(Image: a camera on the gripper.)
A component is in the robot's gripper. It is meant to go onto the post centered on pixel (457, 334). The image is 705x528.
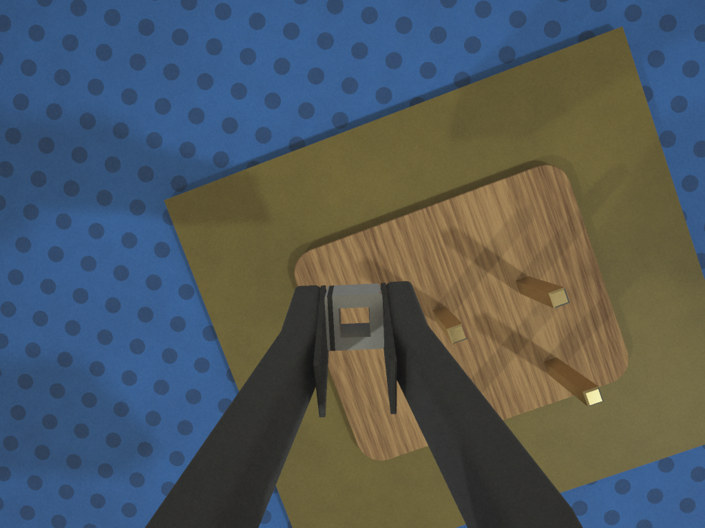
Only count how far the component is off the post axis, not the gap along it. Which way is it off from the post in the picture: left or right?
Left

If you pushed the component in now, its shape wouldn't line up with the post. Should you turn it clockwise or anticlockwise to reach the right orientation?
Turn it anticlockwise.

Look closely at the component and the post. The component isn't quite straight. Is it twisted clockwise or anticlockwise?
clockwise

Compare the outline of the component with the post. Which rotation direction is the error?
Clockwise

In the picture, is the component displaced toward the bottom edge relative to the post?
No

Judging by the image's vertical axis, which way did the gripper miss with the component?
Up

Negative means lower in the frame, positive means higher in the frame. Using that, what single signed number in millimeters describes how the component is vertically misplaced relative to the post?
+14 mm

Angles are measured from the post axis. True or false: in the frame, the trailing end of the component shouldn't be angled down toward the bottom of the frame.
True
